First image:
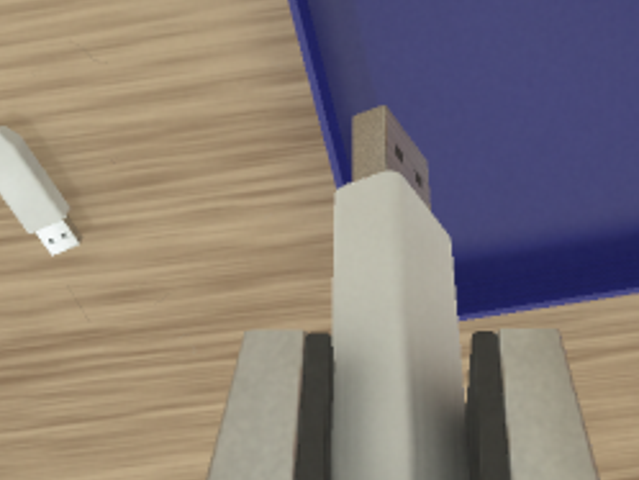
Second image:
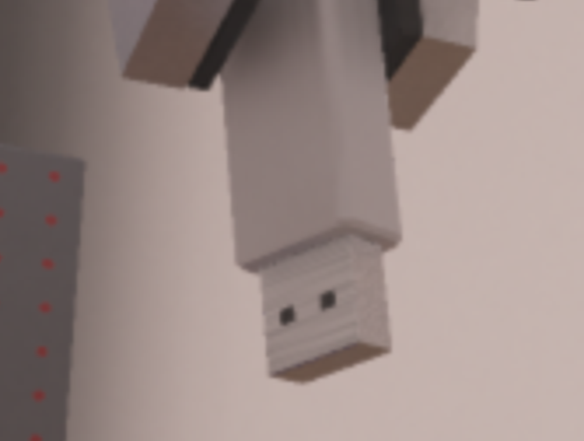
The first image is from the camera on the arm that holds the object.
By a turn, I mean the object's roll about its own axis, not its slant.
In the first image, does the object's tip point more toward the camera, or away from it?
Away
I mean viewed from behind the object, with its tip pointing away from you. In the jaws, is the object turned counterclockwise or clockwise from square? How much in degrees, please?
Counterclockwise, 26 deg
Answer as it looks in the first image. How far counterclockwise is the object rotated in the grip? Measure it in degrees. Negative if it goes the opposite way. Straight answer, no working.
26
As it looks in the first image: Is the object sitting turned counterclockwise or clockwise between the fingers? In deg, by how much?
Counterclockwise, 26 deg
